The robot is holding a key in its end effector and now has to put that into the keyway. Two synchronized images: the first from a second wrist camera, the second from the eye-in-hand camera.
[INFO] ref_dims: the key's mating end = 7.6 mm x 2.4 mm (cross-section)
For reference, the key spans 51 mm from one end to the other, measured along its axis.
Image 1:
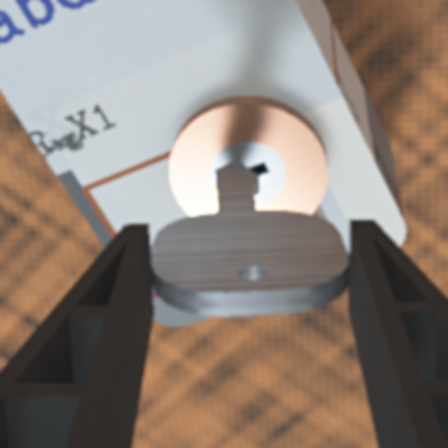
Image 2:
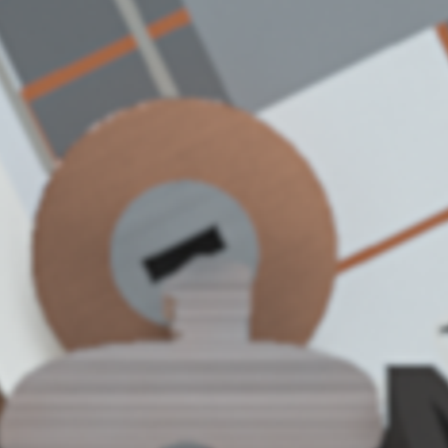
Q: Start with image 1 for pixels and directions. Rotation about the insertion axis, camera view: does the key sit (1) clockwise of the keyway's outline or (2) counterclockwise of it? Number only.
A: 1
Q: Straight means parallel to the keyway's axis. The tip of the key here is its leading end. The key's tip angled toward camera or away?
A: away
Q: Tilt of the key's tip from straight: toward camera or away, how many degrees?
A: Away, 11.2°
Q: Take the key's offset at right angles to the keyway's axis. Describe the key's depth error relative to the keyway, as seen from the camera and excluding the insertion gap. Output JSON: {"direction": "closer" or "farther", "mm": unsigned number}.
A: {"direction": "closer", "mm": 1.2}
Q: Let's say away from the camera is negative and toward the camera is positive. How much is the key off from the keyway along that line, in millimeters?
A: +1.2 mm
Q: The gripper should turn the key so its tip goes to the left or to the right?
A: So the tip goes to the right.
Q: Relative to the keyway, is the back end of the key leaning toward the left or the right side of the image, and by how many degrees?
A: Toward the right side, 5.1 degrees
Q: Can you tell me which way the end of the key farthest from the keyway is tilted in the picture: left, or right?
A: Right
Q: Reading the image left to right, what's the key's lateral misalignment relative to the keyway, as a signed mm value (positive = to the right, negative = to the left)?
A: -2.4 mm
